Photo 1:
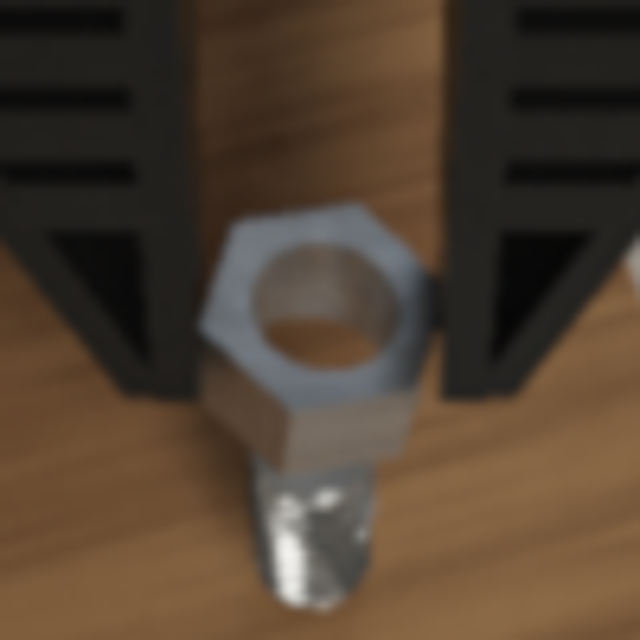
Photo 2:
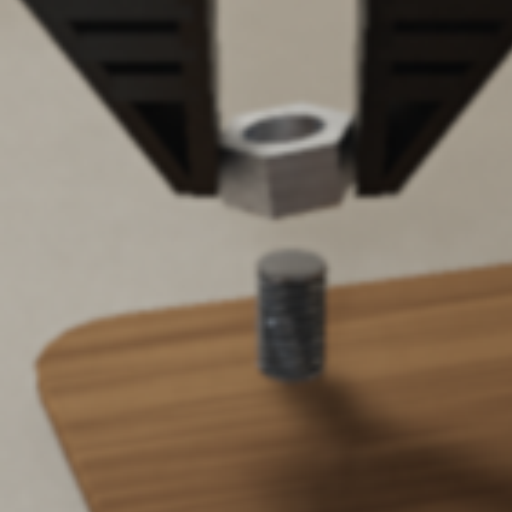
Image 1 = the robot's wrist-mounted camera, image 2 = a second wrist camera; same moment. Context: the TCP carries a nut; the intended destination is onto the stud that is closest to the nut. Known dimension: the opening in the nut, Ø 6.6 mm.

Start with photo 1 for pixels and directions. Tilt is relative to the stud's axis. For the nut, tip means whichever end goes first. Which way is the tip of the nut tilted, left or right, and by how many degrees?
Left, 6 degrees
